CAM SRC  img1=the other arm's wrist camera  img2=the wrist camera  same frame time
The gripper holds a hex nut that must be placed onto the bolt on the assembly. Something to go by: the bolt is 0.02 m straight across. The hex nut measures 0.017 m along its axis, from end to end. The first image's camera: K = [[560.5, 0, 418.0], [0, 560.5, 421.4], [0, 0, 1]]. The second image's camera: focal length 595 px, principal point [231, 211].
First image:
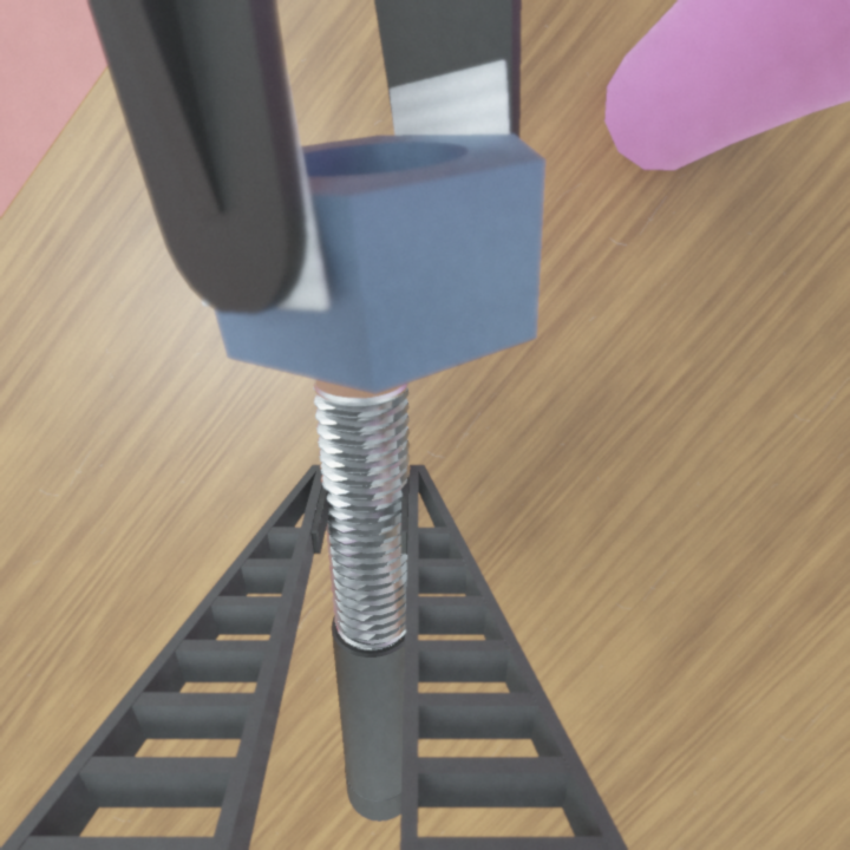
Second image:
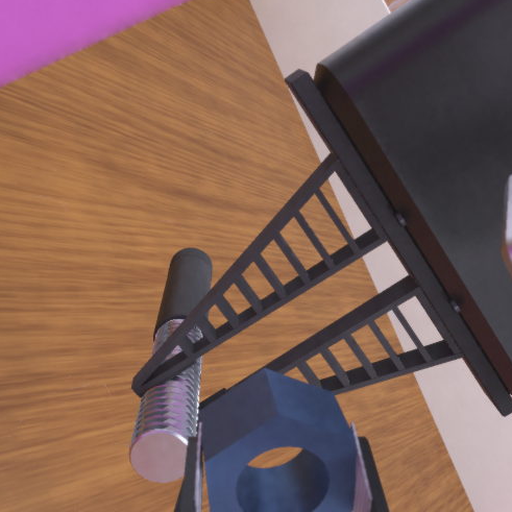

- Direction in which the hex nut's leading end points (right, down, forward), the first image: [0.07, 0.83, 0.55]
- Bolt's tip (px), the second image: [161, 458]
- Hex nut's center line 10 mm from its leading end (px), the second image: [276, 463]
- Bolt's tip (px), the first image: [360, 379]
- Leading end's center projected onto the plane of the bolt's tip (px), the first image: [390, 497]
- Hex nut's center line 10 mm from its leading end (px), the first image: [375, 228]
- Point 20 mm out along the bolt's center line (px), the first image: [355, 281]
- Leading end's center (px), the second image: [268, 433]
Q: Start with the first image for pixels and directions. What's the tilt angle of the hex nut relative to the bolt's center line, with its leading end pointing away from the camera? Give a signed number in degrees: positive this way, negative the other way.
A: 5
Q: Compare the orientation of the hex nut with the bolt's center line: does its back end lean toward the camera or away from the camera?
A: Toward
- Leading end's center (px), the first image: [384, 315]
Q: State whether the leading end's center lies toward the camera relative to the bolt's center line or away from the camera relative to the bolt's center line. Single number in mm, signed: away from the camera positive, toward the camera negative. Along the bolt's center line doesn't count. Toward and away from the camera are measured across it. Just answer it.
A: -41.9
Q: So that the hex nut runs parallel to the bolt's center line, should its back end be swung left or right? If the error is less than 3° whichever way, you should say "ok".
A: Right
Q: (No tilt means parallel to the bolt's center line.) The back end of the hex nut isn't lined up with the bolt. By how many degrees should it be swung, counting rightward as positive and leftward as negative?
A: +4°
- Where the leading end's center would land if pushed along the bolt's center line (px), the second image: [263, 371]
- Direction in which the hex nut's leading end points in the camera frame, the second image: [-0.12, -0.31, 0.94]
